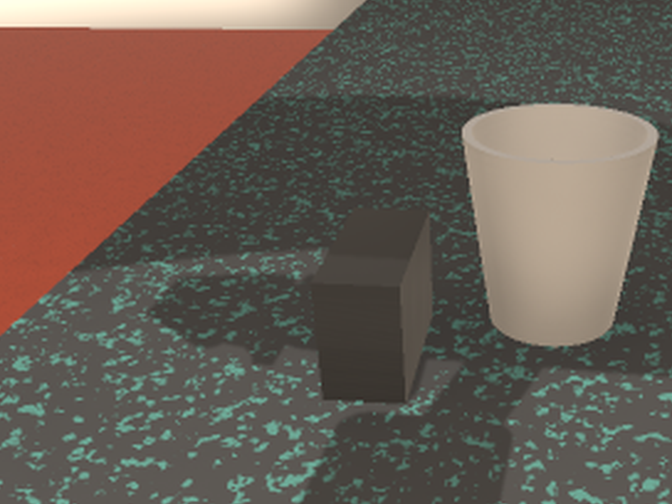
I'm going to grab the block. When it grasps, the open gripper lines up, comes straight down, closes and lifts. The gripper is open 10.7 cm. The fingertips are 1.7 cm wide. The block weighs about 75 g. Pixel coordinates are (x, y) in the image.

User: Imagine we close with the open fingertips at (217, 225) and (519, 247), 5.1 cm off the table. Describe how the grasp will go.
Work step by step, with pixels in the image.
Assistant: Way in: clear.
Between the pads: nothing. They close 0.5 cm short of it.
Answer: The fingers miss it, and close on air.
